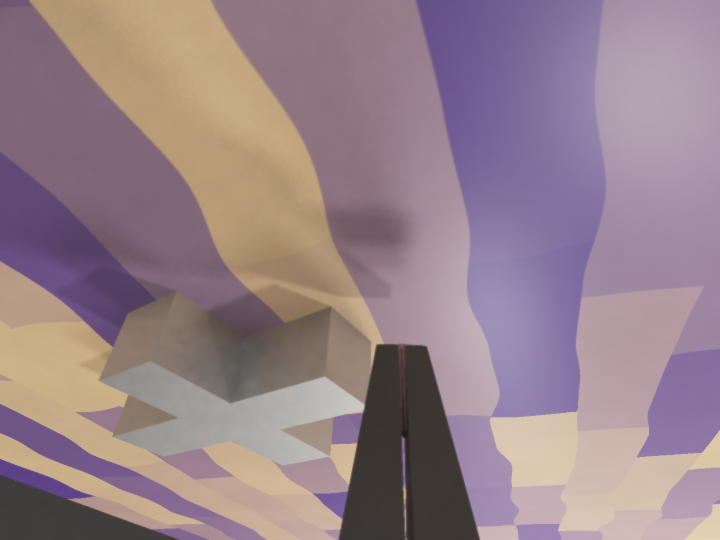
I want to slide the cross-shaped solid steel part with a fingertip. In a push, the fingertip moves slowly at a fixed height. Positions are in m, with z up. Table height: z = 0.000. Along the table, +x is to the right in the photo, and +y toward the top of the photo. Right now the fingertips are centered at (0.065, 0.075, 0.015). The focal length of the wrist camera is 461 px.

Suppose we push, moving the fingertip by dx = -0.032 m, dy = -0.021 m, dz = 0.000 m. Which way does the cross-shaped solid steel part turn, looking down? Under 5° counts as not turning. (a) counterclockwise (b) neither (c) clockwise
b
